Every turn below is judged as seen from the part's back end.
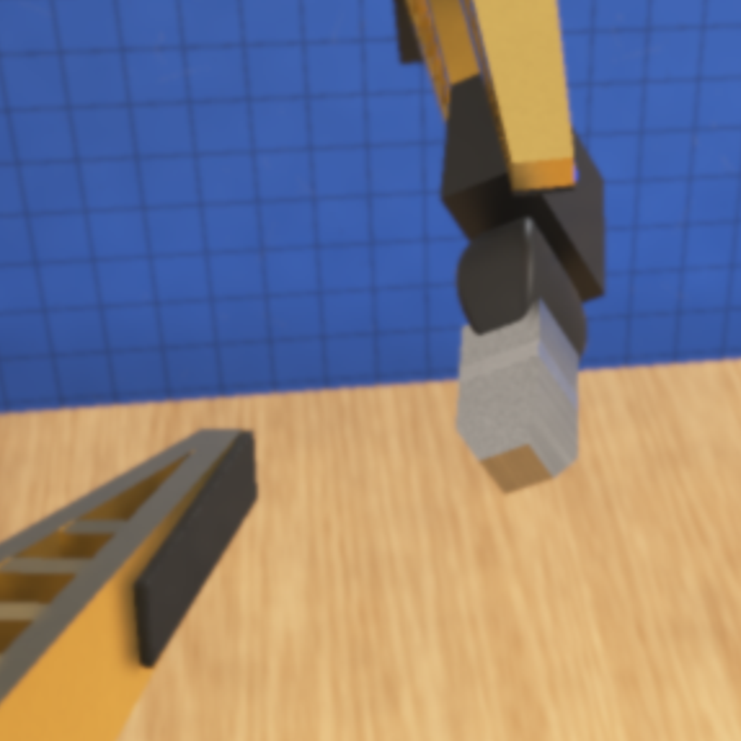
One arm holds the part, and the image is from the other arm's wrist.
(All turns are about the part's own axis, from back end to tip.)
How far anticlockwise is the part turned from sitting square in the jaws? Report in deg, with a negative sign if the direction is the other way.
-26
